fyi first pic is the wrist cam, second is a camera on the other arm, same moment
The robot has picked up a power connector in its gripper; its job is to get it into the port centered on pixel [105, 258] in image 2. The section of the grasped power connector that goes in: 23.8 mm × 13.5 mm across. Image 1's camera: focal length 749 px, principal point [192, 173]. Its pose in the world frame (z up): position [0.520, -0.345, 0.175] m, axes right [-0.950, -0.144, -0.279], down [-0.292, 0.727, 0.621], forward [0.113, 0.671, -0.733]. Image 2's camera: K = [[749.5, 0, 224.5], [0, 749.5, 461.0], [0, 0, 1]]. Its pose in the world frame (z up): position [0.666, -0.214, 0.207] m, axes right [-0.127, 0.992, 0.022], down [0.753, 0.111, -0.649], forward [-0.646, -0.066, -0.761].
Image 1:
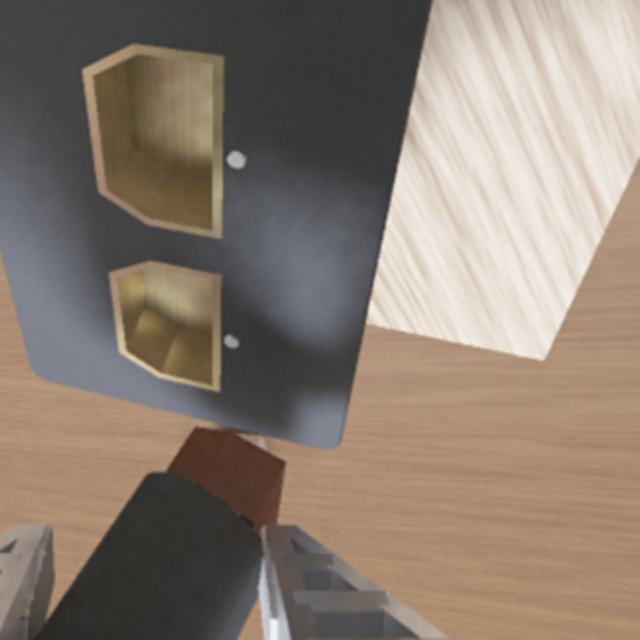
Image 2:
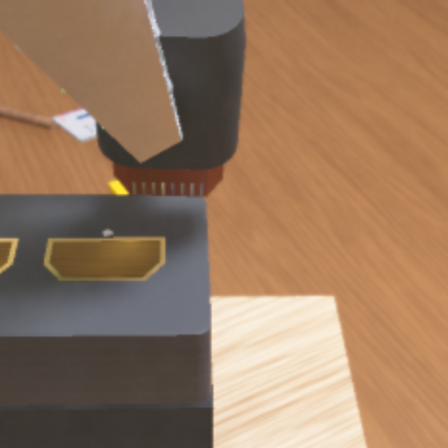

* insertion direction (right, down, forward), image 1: [0.28, -0.62, 0.73]
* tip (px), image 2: [168, 173]
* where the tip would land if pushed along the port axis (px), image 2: [170, 223]
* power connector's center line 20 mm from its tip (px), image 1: [158, 613]
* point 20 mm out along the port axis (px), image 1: [117, 449]
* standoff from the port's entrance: 1.2 cm
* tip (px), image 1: [237, 479]
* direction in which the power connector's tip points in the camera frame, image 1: [0.52, -0.57, 0.64]
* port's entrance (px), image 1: [166, 326]
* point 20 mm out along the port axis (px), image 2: [95, 173]
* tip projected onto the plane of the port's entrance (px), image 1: [256, 404]
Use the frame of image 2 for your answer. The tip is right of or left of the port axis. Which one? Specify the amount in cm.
right, 1.5 cm
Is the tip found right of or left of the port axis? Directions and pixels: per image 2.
right
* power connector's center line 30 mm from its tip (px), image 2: [165, 47]
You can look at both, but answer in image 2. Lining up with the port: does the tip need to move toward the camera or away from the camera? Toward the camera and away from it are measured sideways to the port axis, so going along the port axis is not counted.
toward
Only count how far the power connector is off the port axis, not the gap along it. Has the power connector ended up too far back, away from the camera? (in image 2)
Yes
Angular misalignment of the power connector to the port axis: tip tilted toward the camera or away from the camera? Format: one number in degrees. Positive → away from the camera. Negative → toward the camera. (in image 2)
+15
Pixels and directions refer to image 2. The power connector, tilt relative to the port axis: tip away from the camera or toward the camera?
away
